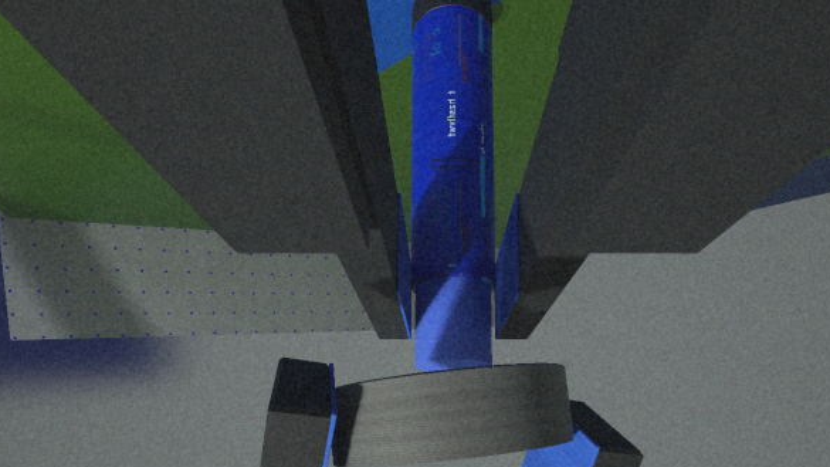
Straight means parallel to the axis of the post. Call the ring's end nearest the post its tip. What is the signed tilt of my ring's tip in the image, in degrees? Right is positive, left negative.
-6°
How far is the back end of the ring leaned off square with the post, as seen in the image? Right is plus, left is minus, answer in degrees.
6°
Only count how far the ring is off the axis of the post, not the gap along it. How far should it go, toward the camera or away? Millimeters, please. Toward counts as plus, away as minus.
-54.7 mm
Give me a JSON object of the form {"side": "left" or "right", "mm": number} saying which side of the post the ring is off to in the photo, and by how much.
{"side": "left", "mm": 1.7}
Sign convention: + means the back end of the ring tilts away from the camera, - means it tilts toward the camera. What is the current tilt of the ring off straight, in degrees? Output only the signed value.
+5
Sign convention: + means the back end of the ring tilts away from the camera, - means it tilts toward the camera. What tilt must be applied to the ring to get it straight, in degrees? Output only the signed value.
-5
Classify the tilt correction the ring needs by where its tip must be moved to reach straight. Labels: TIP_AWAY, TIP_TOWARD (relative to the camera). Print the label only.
TIP_AWAY
